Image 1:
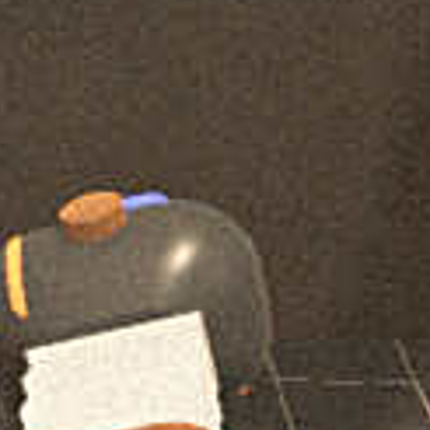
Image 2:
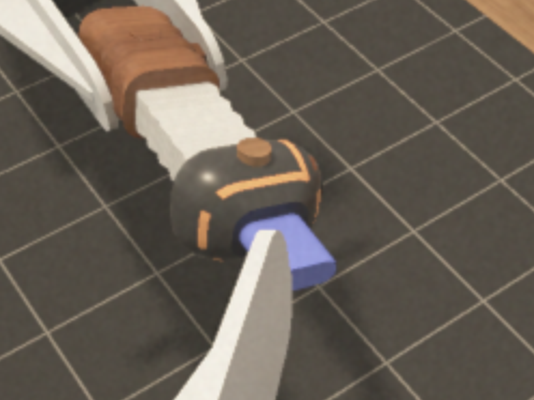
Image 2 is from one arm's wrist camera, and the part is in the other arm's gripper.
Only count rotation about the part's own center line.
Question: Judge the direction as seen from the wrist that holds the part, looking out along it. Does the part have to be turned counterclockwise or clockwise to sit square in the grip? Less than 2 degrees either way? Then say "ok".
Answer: clockwise

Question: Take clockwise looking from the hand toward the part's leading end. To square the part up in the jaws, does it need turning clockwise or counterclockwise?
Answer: clockwise

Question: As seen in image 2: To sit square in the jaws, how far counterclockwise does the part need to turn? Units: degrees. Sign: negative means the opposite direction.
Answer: +14
